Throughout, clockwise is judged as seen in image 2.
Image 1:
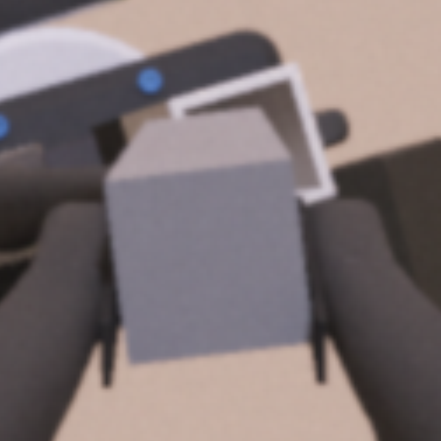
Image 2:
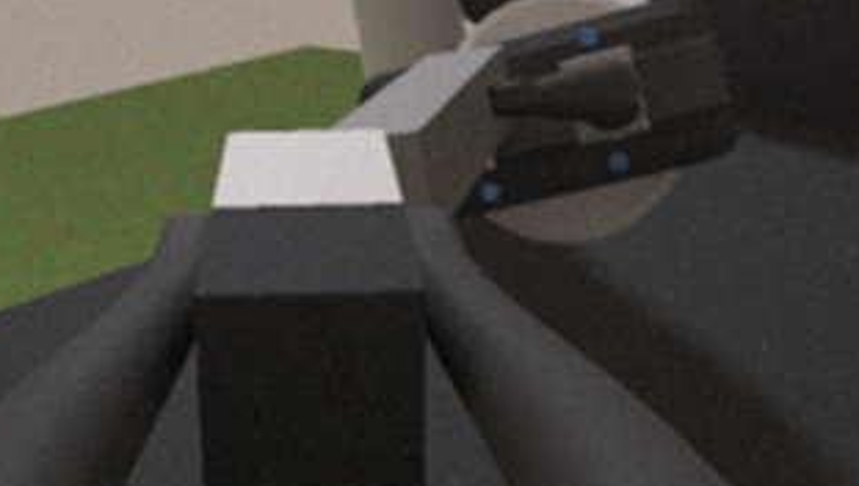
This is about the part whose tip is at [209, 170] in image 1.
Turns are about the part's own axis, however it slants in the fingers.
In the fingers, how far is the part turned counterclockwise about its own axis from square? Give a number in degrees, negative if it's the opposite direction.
-6

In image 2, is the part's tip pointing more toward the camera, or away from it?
Toward
